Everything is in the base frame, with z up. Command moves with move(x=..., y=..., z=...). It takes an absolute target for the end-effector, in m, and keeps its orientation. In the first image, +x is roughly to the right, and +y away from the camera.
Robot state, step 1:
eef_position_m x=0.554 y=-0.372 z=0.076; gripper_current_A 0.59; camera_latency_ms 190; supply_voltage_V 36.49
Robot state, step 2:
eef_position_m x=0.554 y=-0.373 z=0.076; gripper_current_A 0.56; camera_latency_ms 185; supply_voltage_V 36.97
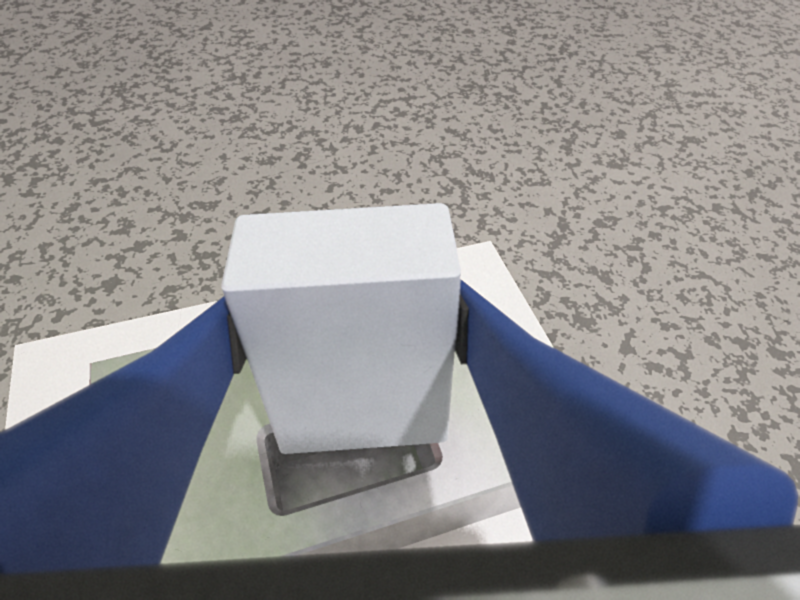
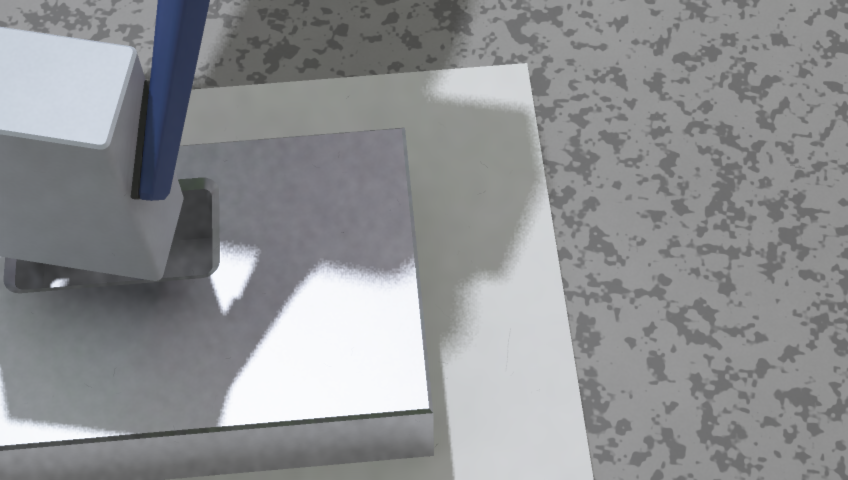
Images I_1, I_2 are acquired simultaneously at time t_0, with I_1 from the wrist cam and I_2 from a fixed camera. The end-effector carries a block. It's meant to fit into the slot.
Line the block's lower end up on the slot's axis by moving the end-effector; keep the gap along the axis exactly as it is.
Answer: move(x=0.549, y=-0.377, z=0.076)
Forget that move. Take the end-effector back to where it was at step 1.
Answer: move(x=0.554, y=-0.372, z=0.076)
